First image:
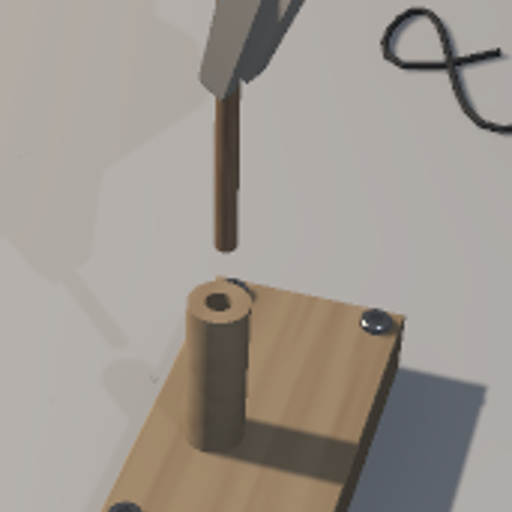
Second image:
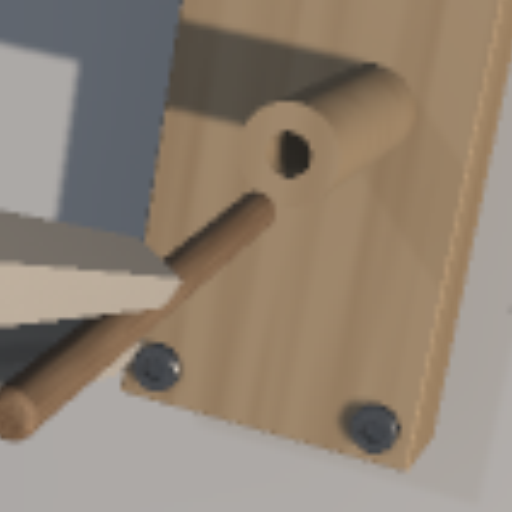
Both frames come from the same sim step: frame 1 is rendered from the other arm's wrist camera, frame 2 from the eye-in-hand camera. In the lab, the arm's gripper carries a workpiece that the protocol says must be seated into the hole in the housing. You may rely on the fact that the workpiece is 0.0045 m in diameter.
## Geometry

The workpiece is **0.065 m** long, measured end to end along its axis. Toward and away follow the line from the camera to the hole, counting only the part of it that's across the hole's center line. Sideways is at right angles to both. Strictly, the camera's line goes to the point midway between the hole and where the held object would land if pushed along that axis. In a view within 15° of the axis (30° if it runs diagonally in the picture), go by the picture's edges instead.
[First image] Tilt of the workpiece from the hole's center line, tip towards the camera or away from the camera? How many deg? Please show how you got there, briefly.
Tip at (225, 248)
30 mm back along its center line: (227, 110)
If it were straight, that would be at (231, 115)
The difference has a component of 4.8 px away from the camera
At about 3.18 px/mm, that's 4.8 / 3.18 = 1.5 mm
Its tail end leans asin(1.5 / 30) = 3° that way, so its tip points towards the camera
Answer: 3° towards
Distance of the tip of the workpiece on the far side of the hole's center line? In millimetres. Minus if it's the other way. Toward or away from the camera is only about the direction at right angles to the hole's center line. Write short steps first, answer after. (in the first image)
The first image: tip at (225, 248), hole at (218, 301)
The second image: tip at (257, 209), hole at (288, 154)
Let g be the gap along the axis, d the offset away from the first image's camera, and s the offset to the right in the first image
s ≈ 0.9 mm
In the first image it looks 10.3 mm out along the axis: 0.76 g + 0.65 d = 10.3
In the second image it looks 3.7 mm across the axis (down is positive): 0.9 d - 0.43 s = 3.7
Solving: g = 9.7 mm, d = 4.5 mm
Answer: 4.5
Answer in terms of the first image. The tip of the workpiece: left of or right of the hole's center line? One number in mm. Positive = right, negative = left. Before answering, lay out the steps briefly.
Tip at (225, 248), hole at (218, 301)
Gap along the axis ≈ 9.6 mm
Pushed straight in, it lands at (224, 286)
Its miss has a component of 4.9 px right
Scale that way ≈ 5.19 px/mm
Offset = 4.9 / 5.19 = 0.9 mm
Answer: 0.9
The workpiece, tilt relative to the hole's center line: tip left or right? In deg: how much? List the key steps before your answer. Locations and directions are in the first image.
Tip at (225, 248)
30 mm back along its center line: (227, 110)
If it were straight, that would be at (231, 115)
The difference has a component of 3.8 px left
At about 5.63 px/mm, that's 3.8 / 5.63 = 0.7 mm
Its tail end leans asin(0.7 / 30) = 1° that way, so its tip points right
Answer: 1° right
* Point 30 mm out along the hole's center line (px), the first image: (223, 174)
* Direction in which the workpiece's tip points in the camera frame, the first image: [0.04, 0.75, 0.66]
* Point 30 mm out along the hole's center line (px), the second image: (196, 205)
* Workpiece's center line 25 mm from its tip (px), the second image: (181, 272)
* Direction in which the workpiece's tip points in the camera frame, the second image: [0.24, -0.25, 0.94]
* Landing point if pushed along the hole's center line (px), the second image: (284, 193)
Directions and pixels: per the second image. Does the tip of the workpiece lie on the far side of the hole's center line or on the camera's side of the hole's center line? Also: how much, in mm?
2.9 mm to the far side
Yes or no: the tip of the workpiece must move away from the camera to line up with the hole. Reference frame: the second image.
No
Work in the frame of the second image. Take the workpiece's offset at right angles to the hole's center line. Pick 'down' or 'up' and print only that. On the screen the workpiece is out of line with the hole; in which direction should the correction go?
up
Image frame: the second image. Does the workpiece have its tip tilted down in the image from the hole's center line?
No
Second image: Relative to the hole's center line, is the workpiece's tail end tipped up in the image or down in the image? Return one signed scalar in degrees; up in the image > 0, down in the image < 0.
-3
